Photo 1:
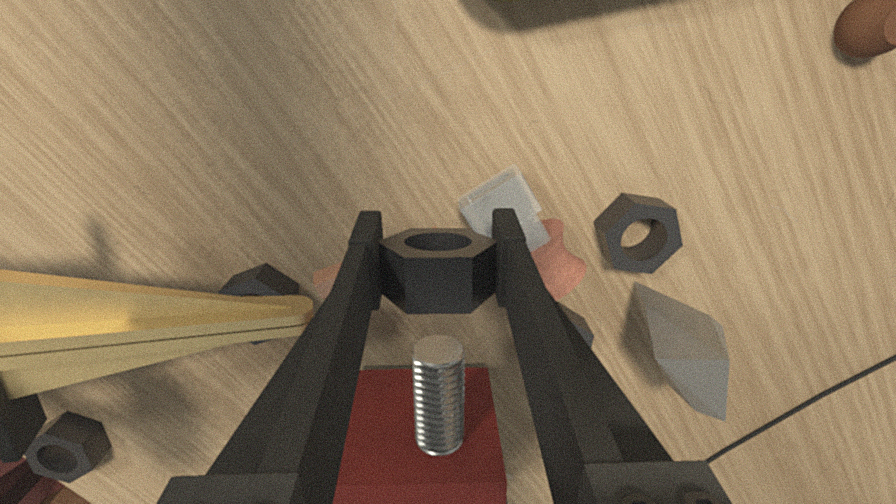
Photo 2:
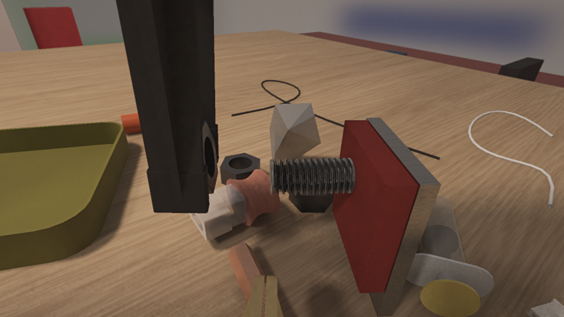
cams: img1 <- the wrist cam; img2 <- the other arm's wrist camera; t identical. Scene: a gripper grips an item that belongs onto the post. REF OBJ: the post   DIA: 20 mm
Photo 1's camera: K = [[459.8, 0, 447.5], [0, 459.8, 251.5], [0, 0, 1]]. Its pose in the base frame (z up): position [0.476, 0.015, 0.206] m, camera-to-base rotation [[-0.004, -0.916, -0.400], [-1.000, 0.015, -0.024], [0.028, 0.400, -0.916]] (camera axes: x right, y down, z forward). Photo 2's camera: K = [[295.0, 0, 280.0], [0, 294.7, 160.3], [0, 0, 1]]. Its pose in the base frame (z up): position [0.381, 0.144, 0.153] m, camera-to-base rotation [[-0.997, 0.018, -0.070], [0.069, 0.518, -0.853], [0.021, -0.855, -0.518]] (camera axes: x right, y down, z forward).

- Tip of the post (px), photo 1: (438, 348)
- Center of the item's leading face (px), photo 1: (438, 292)
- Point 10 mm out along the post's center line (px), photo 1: (437, 325)
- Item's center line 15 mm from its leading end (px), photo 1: (438, 247)
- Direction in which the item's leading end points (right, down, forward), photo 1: [0.00, 0.95, 0.30]
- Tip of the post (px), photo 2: (270, 177)
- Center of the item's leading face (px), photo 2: (209, 157)
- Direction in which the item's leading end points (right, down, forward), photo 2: [0.99, -0.11, 0.01]
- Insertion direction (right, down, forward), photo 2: [1.00, -0.02, 0.07]
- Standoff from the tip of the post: 30 mm
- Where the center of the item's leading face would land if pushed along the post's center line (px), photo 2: (270, 156)
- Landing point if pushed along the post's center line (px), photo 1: (439, 370)
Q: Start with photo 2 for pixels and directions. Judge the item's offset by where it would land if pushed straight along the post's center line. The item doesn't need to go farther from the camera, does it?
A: Yes, it does.
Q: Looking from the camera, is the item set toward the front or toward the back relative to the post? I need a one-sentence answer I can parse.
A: It is set toward the front.
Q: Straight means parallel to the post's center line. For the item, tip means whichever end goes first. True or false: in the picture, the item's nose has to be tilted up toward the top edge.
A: False
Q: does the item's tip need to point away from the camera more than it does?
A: yes
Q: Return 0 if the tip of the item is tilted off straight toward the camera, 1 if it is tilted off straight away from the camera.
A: 0
